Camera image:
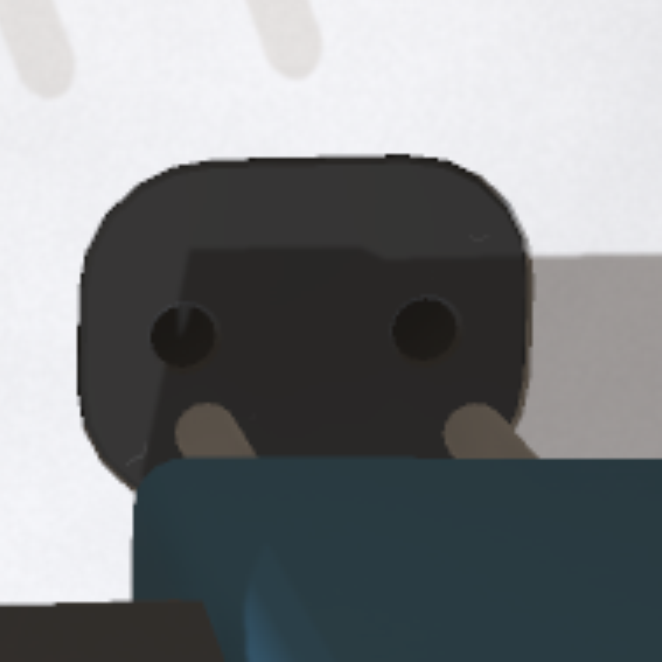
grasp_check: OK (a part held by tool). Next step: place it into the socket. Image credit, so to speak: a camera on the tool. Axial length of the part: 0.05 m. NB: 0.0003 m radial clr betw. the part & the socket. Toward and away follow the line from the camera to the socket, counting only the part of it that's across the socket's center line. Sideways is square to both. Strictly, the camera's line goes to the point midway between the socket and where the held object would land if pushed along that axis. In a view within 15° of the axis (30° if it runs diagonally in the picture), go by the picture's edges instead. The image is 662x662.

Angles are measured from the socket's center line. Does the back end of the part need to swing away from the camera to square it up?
Yes

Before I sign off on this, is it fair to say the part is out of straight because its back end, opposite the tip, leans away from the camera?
No

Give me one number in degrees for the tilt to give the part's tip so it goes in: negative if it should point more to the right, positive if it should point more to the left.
+1.7°

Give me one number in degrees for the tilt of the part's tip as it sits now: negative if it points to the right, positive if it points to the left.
-1.7°

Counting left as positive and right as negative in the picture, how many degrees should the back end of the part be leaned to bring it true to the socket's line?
-1.7°

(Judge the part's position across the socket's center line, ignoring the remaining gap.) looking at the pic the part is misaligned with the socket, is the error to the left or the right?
to the left

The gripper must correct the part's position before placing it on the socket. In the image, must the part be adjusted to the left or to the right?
To the right

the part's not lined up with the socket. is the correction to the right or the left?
to the right
